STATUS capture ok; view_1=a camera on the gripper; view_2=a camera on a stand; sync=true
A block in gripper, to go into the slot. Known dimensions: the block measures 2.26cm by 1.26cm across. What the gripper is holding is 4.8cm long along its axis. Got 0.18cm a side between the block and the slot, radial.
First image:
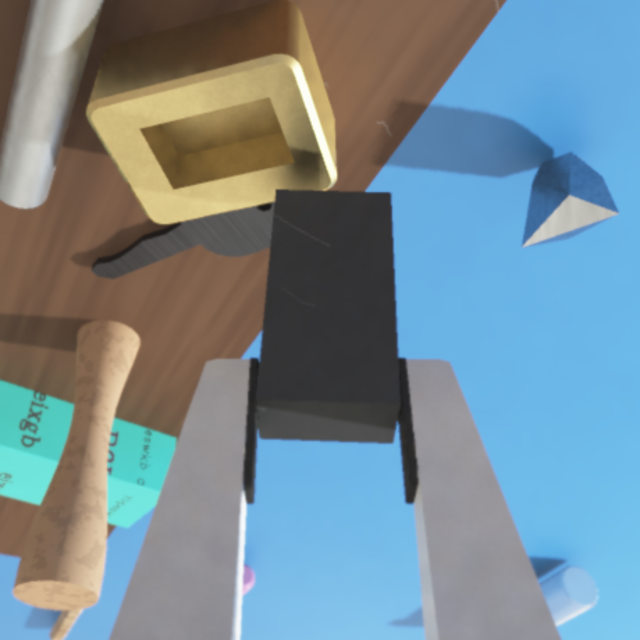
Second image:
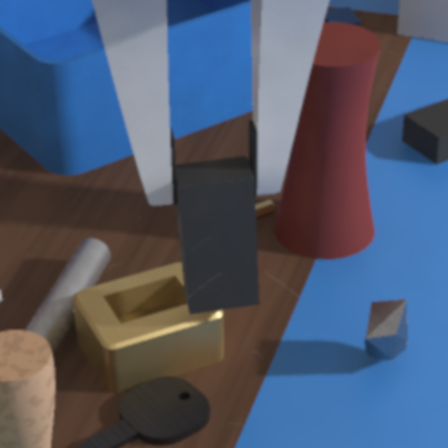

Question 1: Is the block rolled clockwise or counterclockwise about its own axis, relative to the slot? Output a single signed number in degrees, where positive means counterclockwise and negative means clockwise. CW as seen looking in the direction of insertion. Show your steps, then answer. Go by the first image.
Across its tip, its midline runs from (276, 212) to (388, 215)
Matched to the slot, that would run from (279, 223) to (387, 203)
So it's rolled about 16° clockwise
Answer: -16
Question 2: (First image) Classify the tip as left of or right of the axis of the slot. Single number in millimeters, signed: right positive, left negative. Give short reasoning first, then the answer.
Tip at (332, 213), slot at (218, 146)
Gap along the axis ≈ 6.5 mm
Pushed straight in, it lands at (331, 191)
Its miss has a component of 114.8 px right
Scale that way ≈ 4.96 px/mm
Offset = 114.8 / 4.96 = 23.1 mm
Answer: 23.1
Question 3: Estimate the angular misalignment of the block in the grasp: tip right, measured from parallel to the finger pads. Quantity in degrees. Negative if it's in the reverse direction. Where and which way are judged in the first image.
2
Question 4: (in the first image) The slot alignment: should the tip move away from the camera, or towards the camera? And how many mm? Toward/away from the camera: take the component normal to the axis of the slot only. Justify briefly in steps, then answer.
The first image: tip at (332, 213), slot at (218, 146)
The second image: tip at (221, 297), slot at (148, 298)
Let g be the gap along the axis, d the offset away from the first image's camera, and s the offset to the right in the first image
s ≈ 23.2 mm
In the first image it looks 10.2 mm out along the axis: 0.63 g + 0.77 d - 0.09 s = 10.2
In the second image it looks -1.0 mm out along the axis: 0.79 g - 0.61 d + 0.01 s = -1.0
Solving: g = 6.6 mm, d = 10.6 mm
Answer: towards, 10.6 mm
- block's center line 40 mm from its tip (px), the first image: (328, 379)
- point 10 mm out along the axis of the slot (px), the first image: (214, 180)
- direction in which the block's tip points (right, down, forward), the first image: [0.04, -0.77, 0.64]
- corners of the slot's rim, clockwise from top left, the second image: (102, 296), (175, 275), (195, 301), (121, 323)
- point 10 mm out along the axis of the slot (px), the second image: (147, 274)
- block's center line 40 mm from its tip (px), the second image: (214, 194)
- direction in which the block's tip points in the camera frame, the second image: [0.04, 0.76, 0.65]
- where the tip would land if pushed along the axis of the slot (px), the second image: (221, 313)
